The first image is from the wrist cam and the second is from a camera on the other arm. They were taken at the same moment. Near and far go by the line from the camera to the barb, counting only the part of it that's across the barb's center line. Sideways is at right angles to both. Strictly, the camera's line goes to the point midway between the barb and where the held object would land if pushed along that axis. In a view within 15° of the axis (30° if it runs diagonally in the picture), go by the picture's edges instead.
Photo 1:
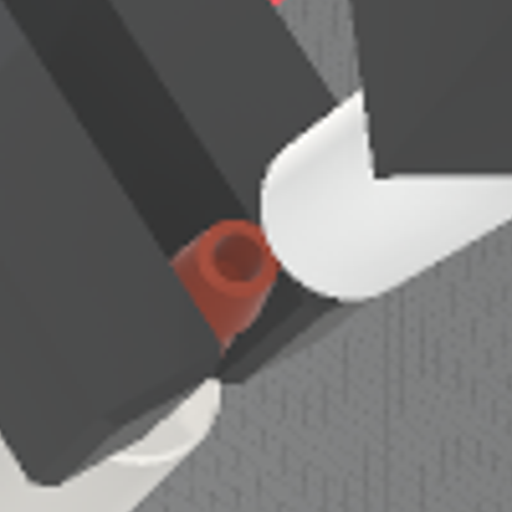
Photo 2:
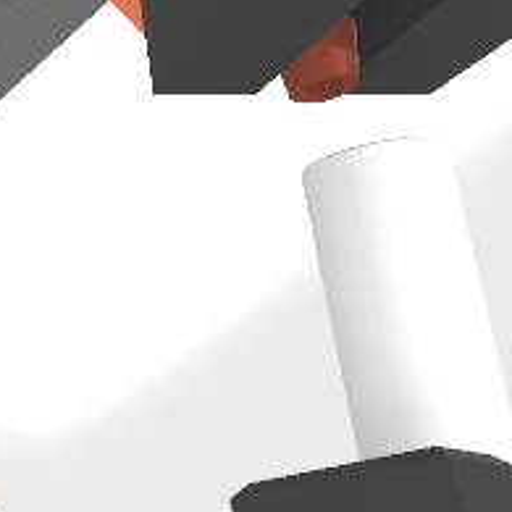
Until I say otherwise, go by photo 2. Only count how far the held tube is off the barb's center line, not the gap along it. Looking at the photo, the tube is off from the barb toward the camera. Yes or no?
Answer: No
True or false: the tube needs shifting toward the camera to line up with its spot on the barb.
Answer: True
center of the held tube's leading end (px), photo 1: (341, 216)
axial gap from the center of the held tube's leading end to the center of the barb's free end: 7 mm
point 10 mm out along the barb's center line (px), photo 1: (284, 202)
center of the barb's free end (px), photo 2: (323, 89)
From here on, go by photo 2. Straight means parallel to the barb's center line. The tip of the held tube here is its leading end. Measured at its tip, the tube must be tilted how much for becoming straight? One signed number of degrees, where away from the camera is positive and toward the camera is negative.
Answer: +8.9°
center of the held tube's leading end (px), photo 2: (370, 156)
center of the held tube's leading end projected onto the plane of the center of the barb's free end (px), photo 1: (307, 253)
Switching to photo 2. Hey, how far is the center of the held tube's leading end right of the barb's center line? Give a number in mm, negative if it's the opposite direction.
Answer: 3
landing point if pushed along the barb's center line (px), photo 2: (356, 99)
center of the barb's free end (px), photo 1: (238, 258)
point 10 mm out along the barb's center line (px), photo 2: (343, 174)
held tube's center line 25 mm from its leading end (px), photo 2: (422, 390)
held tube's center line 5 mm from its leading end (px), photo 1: (377, 191)
